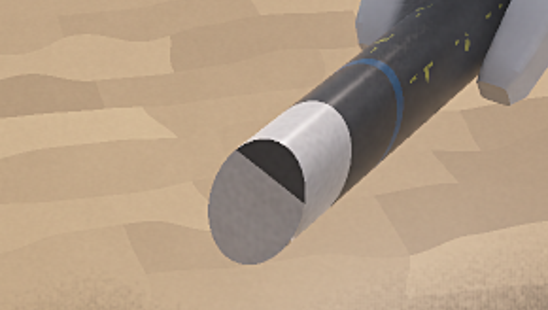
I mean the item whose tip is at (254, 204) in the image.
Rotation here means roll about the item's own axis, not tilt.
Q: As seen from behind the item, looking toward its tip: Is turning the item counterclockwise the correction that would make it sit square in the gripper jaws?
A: No

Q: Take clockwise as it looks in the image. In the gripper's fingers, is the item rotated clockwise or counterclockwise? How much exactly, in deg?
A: 18 degrees clockwise
